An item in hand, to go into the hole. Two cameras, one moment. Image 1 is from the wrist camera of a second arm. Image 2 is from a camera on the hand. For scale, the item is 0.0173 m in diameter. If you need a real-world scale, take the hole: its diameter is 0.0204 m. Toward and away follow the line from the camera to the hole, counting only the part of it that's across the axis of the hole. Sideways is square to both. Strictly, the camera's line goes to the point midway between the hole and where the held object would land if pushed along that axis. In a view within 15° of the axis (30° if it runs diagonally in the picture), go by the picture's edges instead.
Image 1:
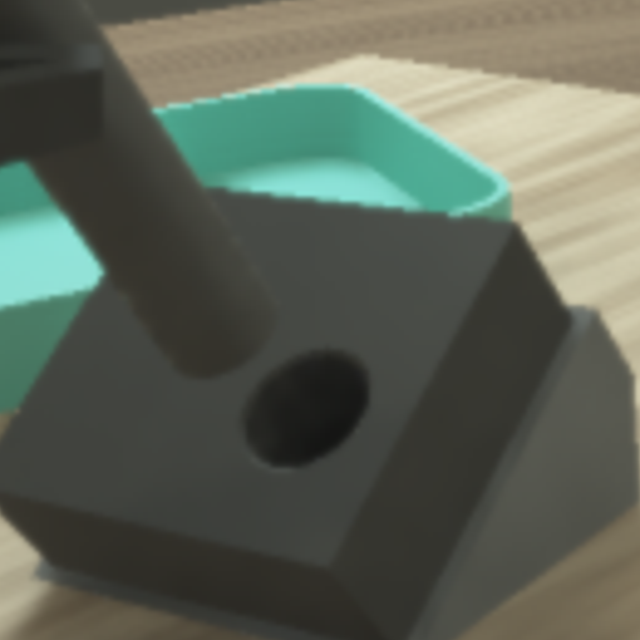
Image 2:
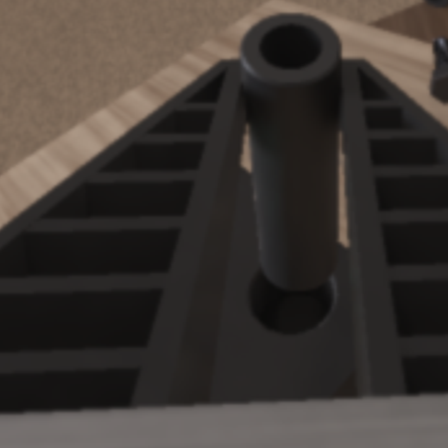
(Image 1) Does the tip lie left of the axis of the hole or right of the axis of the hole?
left
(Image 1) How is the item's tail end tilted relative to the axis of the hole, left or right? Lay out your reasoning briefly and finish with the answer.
Tip at (222, 329)
50 mm back along its center line: (51, 79)
If it were straight, that would be at (39, 86)
The difference has a component of 13.8 px right
At about 8.06 px/mm, that's 13.8 / 8.06 = 1.7 mm
Its tail end leans asin(1.7 / 50) = 2° that way, so its tip points left
=> right
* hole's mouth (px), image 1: (304, 408)
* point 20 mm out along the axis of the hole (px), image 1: (241, 325)
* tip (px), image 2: (299, 256)
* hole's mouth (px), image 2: (292, 294)
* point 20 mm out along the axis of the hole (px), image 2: (290, 255)
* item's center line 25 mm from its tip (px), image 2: (297, 195)
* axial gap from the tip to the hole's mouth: 22.9 mm
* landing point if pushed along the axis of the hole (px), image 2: (301, 301)
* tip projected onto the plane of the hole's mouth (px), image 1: (294, 424)
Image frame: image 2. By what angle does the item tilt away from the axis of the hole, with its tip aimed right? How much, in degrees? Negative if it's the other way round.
0
